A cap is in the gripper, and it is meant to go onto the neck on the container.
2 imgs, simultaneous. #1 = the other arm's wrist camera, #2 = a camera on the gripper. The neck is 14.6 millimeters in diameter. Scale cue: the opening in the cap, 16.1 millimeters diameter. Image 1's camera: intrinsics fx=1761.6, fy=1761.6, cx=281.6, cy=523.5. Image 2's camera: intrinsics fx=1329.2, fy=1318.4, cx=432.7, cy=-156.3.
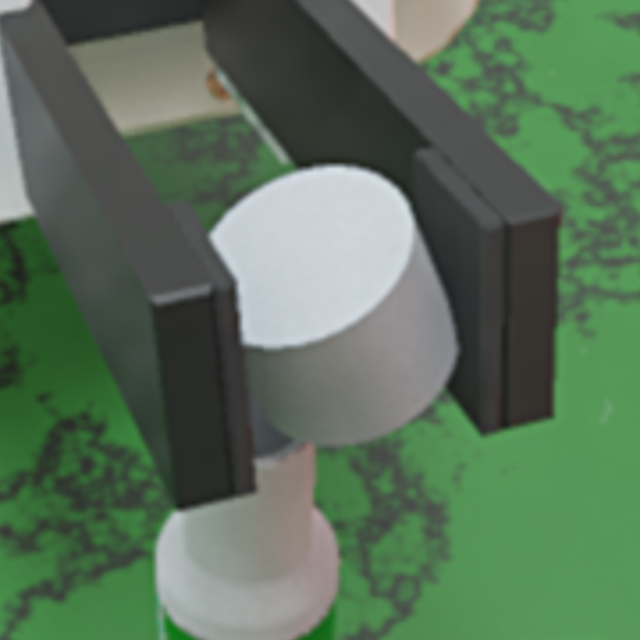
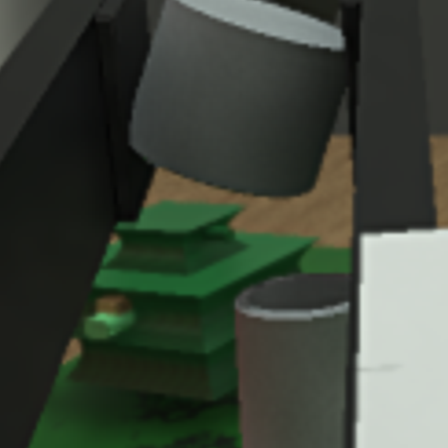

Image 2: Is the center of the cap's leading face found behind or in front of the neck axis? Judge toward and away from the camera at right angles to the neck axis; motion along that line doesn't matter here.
Behind
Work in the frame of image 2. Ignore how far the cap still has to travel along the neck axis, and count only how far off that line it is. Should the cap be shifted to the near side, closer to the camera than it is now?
Yes
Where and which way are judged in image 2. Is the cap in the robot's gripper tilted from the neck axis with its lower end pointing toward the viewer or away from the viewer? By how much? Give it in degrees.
5 degrees away
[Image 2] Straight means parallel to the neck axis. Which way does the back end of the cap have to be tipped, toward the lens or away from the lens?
Away from the lens
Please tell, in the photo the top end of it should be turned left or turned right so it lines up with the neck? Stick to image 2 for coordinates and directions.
left
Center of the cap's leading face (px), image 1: (355, 359)
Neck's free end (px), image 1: (246, 416)
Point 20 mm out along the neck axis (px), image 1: (246, 275)
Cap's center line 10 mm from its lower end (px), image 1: (323, 295)
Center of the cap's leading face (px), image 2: (220, 160)
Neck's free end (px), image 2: (307, 292)
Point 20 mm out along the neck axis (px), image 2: (295, 93)
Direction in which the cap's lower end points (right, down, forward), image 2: [-0.29, 0.96, -0.01]
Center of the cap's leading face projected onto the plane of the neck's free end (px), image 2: (227, 278)
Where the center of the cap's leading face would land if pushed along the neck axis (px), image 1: (349, 443)
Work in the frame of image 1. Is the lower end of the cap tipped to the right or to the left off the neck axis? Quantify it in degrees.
20 degrees right
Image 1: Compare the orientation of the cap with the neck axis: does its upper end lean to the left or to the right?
Left
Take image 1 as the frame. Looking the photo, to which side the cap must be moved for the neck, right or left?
Left
